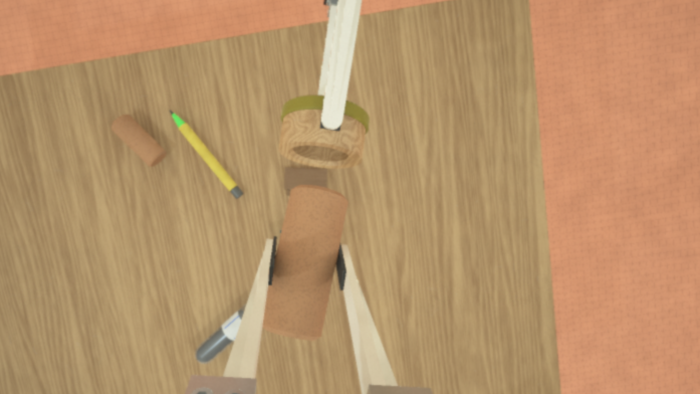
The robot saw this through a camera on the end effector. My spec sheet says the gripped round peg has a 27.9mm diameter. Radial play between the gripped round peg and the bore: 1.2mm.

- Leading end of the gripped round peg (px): (320, 193)
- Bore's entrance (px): (320, 156)
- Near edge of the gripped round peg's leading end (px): (321, 186)
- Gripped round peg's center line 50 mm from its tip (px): (297, 297)
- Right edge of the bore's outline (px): (347, 160)
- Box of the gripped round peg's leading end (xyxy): [296, 184, 344, 200]
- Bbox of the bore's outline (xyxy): [292, 146, 348, 164]
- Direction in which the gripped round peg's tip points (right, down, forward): [0.21, -0.95, 0.21]
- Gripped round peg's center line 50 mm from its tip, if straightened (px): (305, 298)
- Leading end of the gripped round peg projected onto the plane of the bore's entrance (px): (326, 145)
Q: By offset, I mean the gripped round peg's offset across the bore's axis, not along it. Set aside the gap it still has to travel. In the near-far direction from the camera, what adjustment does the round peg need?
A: Move it farther from the camera.
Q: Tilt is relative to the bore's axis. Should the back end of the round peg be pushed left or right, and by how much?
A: Right, 4°
